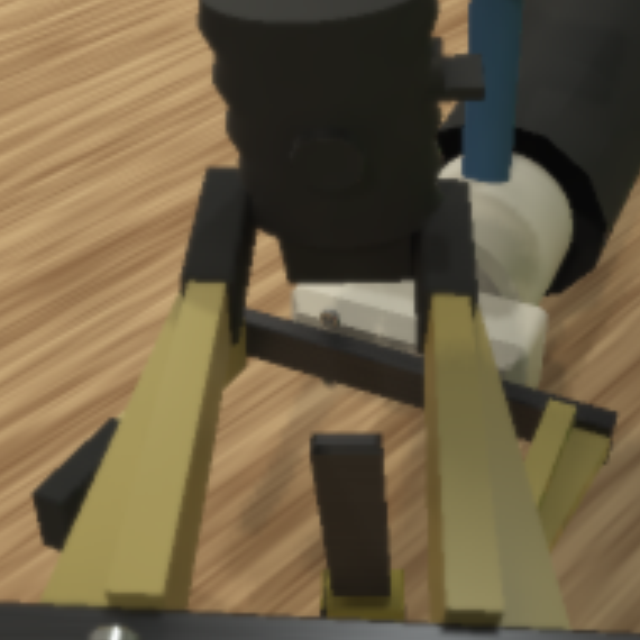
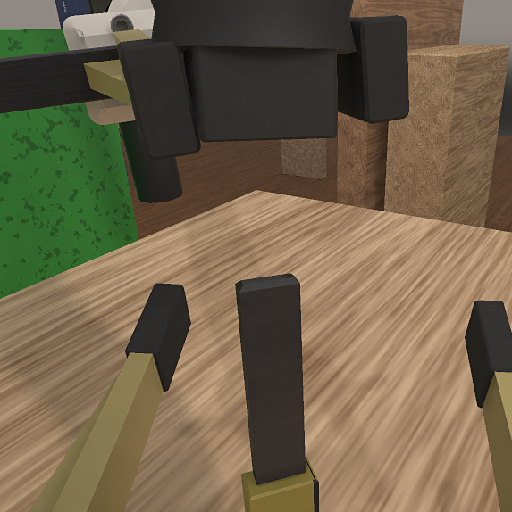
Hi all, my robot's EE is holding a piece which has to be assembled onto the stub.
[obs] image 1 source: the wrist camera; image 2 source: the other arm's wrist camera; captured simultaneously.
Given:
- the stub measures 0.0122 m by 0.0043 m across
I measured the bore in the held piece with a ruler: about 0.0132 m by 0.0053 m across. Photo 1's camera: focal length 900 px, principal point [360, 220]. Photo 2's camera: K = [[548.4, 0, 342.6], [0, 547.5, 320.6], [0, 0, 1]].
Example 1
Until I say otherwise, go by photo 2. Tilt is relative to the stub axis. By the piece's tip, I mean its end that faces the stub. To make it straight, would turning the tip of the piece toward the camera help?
No
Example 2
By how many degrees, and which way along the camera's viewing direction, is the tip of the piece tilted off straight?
7° toward the camera
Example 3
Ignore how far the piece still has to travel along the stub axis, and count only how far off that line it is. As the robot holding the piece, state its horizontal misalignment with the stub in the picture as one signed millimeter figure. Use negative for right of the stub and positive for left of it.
-0.8 mm
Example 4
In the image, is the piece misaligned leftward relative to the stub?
No
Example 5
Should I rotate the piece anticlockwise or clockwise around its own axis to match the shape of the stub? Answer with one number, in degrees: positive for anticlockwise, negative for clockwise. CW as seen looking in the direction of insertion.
0
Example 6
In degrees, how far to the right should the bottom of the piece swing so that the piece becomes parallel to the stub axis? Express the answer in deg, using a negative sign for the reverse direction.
0
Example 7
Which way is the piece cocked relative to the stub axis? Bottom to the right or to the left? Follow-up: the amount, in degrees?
0 deg
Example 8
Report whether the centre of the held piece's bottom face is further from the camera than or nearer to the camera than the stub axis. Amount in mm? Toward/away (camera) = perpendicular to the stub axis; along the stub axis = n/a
14.2 mm nearer
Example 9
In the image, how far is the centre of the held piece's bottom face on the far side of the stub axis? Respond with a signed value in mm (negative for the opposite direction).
-14.2
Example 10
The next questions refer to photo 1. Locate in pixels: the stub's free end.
[345, 439]
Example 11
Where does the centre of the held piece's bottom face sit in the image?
[352, 254]
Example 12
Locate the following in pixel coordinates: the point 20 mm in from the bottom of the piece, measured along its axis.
[339, 166]
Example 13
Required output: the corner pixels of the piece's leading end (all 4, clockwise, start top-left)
[293, 228], [414, 224], [415, 282], [287, 286]
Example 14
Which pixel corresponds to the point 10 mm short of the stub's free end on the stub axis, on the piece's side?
[341, 403]
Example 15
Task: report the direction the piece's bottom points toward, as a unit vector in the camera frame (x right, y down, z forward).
[0.08, 0.66, 0.75]
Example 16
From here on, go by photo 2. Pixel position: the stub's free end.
[267, 278]
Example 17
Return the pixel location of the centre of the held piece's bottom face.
[263, 137]
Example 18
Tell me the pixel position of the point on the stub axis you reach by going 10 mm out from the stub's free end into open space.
[264, 231]
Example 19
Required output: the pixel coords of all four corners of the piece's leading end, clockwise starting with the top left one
[191, 136], [314, 133], [339, 137], [201, 142]
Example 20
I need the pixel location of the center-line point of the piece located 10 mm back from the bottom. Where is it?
[259, 64]
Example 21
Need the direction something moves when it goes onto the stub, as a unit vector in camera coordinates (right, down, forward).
[-0.01, 0.87, 0.49]
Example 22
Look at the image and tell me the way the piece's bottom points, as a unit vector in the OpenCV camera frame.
[0.01, 0.92, 0.38]
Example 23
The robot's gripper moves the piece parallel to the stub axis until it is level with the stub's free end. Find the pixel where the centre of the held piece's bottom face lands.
[273, 312]
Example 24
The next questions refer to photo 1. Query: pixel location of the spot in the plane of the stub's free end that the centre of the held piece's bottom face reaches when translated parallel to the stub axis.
[362, 373]
